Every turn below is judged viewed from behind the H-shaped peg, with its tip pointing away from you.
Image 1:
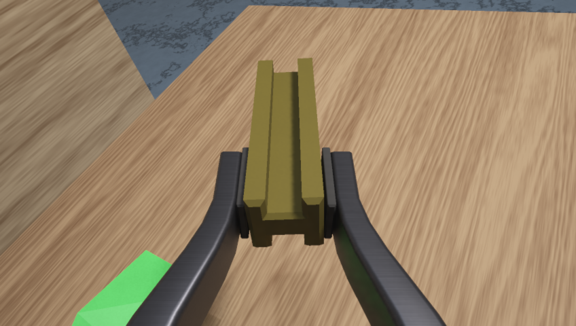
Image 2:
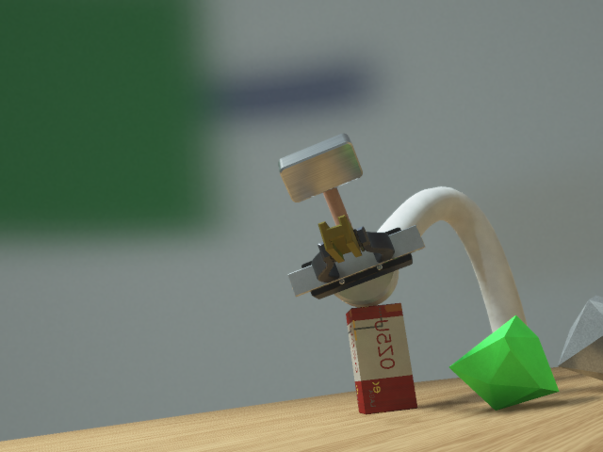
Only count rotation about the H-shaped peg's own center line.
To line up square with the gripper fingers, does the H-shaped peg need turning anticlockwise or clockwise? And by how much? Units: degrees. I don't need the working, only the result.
Clockwise, 3.6°
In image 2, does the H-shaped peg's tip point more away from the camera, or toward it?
Toward
